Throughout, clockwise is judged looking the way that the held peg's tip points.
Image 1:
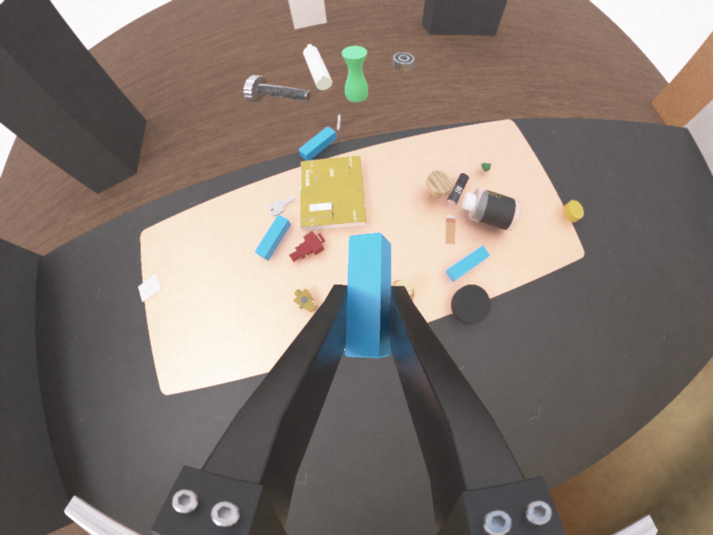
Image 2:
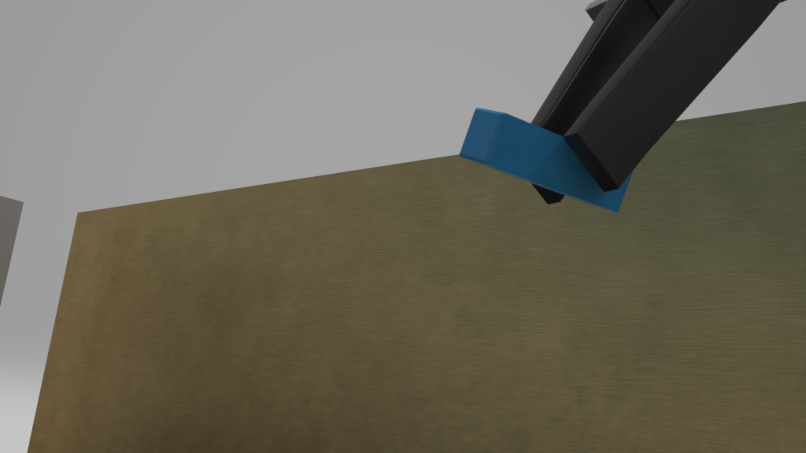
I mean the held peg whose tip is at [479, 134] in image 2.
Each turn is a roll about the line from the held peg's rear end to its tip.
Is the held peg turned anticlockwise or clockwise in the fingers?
Anticlockwise

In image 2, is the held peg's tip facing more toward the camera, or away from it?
Toward

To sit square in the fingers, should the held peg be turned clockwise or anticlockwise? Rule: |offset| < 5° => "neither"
Clockwise
